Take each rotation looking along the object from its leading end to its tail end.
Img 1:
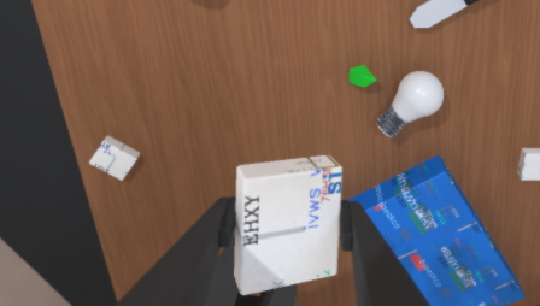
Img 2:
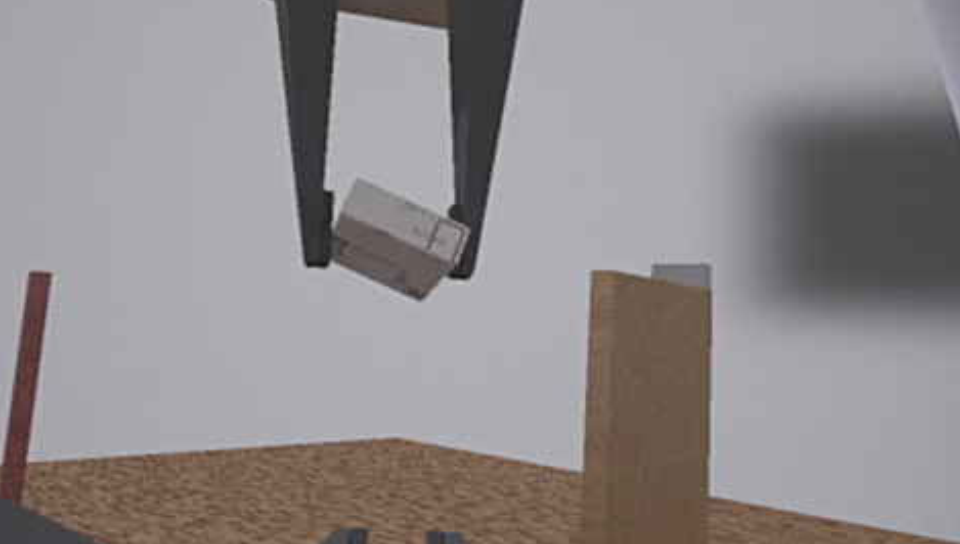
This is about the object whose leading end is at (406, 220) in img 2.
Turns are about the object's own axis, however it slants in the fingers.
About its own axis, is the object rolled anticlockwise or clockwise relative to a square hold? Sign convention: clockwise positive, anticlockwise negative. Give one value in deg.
20.7
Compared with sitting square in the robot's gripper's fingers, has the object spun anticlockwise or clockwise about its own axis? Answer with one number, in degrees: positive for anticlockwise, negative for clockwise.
-20.7
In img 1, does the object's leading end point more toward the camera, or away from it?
Away
